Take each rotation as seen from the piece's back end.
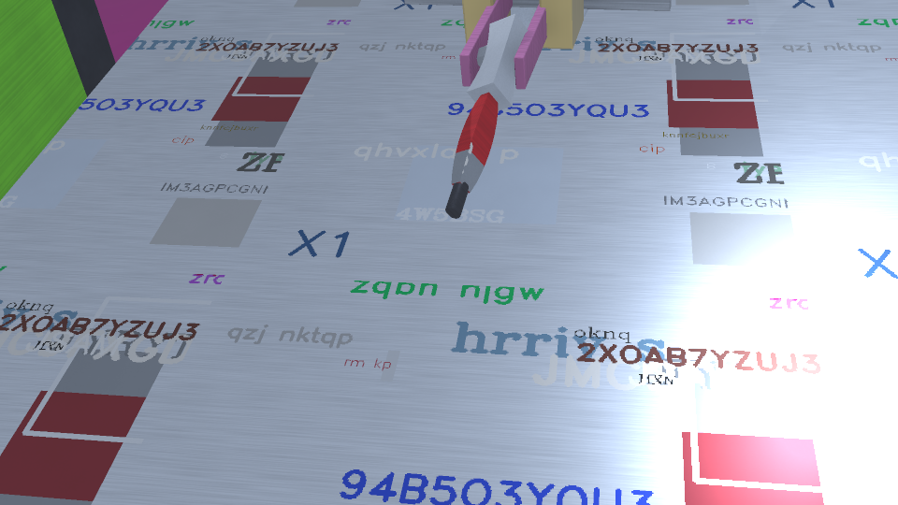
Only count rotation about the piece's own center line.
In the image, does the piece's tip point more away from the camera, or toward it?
toward
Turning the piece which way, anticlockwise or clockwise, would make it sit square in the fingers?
anticlockwise
